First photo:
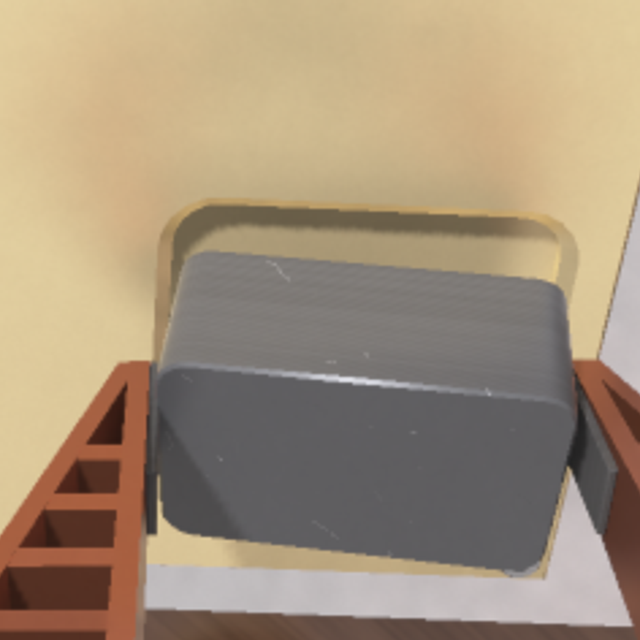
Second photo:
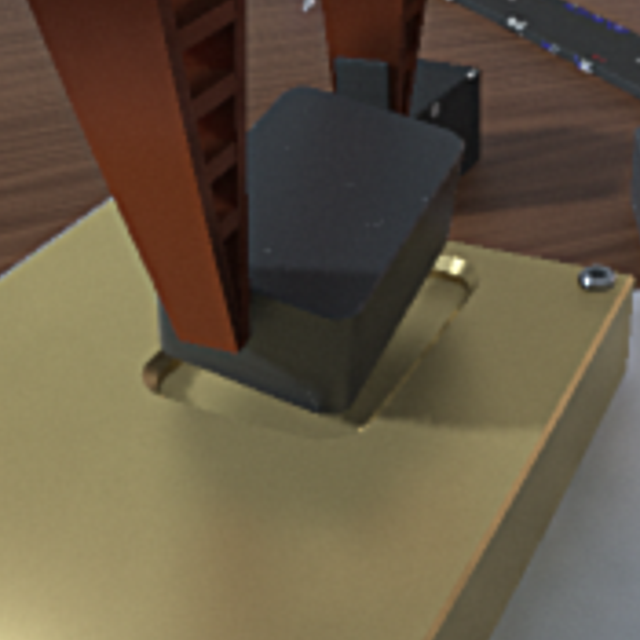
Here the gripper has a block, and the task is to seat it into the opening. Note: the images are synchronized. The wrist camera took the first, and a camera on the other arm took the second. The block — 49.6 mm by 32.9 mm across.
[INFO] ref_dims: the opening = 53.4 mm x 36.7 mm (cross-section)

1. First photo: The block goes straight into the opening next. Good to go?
No. Tilt the block's rear end 11° to the right and 9° nearer to the camera, pivoting on its leading end. Twist it 3° clockwise, as seen from its rear end. Then guide it straight in.
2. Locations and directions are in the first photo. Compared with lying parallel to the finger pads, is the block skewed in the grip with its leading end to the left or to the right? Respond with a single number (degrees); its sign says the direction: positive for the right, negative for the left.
9
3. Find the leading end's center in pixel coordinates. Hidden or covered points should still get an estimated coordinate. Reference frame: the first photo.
(364, 353)
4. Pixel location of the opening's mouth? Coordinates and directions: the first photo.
(358, 333)
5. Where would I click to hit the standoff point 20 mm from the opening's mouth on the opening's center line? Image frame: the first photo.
(376, 418)
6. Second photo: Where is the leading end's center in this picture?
(311, 287)
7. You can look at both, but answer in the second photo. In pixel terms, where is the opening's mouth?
(319, 322)
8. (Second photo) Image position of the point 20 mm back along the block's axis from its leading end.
(317, 192)
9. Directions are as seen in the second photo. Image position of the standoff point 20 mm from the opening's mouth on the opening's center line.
(311, 215)
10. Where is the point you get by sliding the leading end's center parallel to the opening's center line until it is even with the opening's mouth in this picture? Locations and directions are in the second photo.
(313, 321)
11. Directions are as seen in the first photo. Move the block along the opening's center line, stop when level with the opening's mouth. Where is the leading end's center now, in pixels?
(358, 327)
